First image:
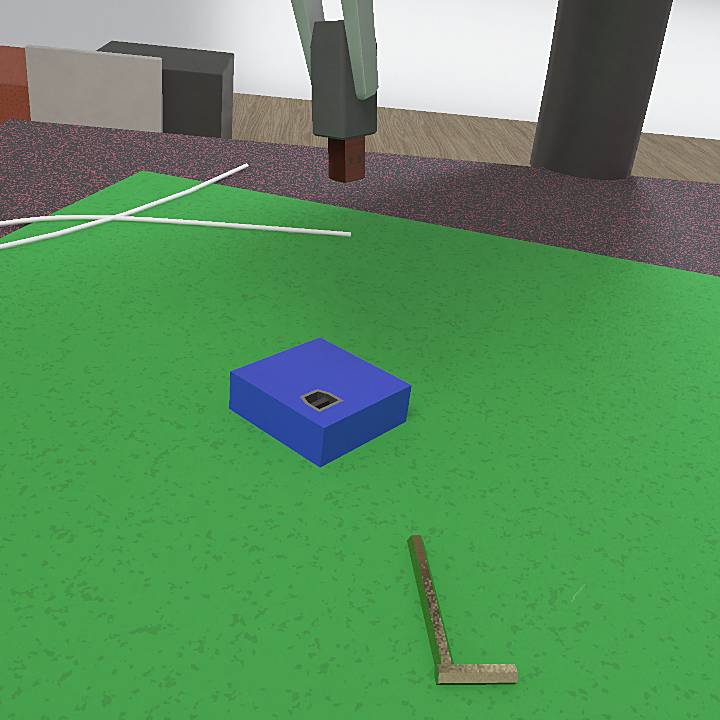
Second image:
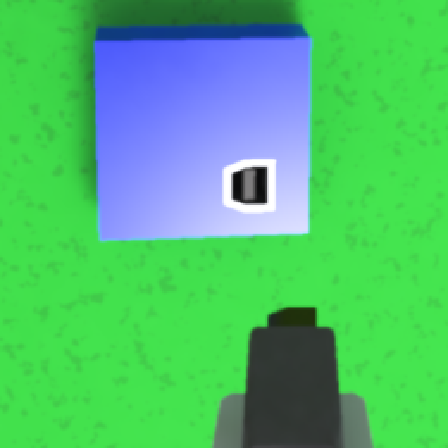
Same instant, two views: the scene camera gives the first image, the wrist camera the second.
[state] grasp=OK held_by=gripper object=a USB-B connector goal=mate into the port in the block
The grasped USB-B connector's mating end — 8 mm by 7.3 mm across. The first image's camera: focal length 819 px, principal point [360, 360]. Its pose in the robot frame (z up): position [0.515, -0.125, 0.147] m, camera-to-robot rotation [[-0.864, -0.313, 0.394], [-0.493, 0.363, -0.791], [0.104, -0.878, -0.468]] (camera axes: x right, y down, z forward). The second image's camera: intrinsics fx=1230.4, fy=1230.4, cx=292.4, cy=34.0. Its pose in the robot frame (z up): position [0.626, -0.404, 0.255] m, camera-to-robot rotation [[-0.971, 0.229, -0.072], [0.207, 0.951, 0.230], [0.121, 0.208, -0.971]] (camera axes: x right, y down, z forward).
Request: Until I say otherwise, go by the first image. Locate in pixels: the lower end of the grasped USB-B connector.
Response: [345, 179]

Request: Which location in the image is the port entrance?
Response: [320, 399]

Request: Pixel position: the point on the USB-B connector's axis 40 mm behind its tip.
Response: [343, 21]

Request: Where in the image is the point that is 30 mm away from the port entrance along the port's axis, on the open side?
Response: [328, 313]

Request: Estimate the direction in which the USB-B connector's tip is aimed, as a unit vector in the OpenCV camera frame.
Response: [0.00, 0.91, 0.42]

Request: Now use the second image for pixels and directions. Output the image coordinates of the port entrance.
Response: [249, 185]

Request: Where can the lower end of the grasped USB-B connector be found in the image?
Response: [292, 330]

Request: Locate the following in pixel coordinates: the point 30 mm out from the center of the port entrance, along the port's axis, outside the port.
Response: [263, 239]

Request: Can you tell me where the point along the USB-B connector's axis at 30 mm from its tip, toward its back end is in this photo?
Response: [292, 442]

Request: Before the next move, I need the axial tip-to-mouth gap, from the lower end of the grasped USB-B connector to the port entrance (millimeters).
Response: 70.5 mm

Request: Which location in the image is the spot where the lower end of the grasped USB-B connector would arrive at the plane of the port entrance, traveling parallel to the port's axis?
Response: [250, 178]

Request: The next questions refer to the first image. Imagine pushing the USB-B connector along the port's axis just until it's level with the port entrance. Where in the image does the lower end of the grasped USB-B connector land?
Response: [323, 398]

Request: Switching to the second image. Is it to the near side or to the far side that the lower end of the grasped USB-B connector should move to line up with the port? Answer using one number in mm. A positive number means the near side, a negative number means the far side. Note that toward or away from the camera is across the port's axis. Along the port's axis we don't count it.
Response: -1.4

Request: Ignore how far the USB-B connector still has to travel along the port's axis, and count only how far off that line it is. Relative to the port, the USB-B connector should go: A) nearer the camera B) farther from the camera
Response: B

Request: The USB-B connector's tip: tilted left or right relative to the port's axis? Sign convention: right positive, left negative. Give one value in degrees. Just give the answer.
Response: 7

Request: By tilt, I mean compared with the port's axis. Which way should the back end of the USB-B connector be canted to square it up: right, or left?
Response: It should be canted right.

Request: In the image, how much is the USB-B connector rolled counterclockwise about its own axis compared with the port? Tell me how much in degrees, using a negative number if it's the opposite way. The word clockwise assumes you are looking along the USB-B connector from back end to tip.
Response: 1

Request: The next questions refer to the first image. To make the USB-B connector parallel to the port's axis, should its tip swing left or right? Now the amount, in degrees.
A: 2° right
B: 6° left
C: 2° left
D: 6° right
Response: B

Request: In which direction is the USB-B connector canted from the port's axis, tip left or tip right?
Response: right

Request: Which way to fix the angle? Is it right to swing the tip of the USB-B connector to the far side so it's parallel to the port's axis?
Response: yes

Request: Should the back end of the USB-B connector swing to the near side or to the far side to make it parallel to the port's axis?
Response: near side
